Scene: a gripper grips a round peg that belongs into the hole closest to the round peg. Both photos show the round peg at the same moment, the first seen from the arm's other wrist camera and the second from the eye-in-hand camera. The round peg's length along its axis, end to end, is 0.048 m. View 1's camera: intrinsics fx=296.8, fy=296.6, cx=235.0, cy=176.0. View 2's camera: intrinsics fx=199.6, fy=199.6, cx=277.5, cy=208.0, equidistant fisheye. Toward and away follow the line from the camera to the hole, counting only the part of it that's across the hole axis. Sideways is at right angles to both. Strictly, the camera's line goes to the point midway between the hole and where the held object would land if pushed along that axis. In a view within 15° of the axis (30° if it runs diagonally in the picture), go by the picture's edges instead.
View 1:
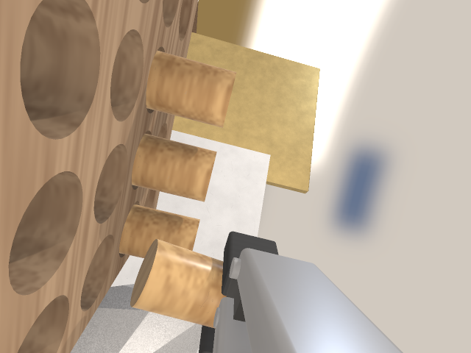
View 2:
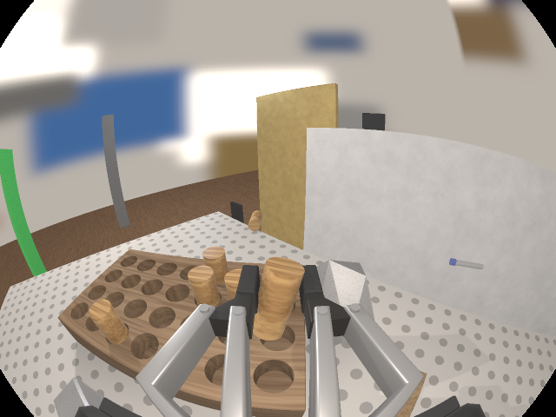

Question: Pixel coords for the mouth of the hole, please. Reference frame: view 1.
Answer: (99, 271)
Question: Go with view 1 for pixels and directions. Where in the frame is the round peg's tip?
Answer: (144, 271)
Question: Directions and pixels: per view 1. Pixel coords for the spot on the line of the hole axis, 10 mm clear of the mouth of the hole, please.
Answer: (129, 277)
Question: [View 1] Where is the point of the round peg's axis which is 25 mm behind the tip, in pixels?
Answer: (214, 292)
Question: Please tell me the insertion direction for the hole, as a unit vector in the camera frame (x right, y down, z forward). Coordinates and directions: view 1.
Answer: [-0.97, -0.24, -0.08]
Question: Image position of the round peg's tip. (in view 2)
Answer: (266, 328)
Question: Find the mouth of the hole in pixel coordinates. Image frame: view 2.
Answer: (277, 336)
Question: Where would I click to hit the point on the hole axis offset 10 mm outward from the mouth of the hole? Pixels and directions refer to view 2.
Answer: (277, 328)
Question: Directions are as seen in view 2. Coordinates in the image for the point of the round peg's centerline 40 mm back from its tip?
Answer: (281, 278)
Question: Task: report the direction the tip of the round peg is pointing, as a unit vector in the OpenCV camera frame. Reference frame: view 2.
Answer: [-0.23, 0.96, 0.18]
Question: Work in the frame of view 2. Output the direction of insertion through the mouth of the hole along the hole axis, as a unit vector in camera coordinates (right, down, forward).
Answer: [0.01, 0.94, 0.35]
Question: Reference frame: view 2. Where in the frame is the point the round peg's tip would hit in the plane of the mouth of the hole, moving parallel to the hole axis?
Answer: (268, 340)
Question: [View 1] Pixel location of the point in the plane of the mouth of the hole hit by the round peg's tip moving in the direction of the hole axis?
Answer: (96, 261)
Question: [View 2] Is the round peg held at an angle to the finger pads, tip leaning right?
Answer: no
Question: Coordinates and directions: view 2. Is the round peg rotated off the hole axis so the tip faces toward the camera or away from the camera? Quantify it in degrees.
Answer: toward, 9°
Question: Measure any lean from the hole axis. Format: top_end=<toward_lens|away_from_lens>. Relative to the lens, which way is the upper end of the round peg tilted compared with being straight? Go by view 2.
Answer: top_end=away_from_lens
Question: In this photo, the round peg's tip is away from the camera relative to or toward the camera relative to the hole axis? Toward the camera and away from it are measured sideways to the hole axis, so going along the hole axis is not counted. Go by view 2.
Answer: toward
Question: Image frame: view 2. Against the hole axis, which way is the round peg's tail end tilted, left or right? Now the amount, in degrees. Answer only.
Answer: right, 15°
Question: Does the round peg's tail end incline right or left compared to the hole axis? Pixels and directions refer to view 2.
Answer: right
